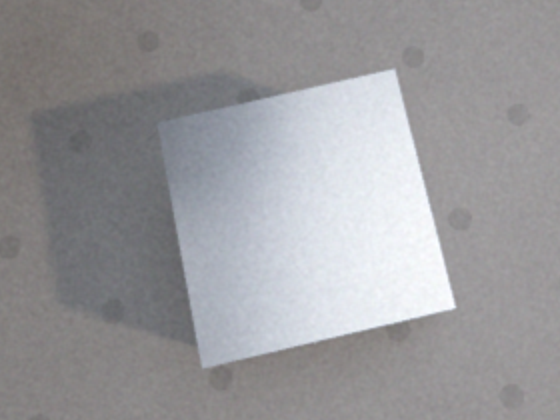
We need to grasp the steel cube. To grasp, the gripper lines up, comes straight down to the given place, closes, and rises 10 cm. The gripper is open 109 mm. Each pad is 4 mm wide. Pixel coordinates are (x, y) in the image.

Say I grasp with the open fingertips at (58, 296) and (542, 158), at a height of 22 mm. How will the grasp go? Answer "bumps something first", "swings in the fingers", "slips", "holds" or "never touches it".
holds
